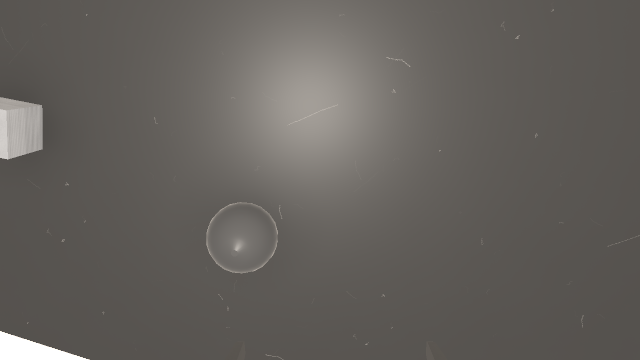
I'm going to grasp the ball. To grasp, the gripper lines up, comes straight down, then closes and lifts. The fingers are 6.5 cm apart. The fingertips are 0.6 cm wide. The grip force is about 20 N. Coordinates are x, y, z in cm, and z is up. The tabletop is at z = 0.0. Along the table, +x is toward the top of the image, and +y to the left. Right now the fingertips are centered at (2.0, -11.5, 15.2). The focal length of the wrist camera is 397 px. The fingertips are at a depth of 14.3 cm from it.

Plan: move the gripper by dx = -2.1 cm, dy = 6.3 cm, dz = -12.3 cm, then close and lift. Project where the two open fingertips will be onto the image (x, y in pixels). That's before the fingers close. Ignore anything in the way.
(192, 247) and (288, 246)

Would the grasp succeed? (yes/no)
yes

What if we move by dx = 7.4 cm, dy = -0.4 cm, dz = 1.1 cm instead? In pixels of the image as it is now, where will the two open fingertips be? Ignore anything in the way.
(236, 153) and (469, 150)

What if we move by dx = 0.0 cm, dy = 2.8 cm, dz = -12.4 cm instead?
(241, 218) and (339, 217)
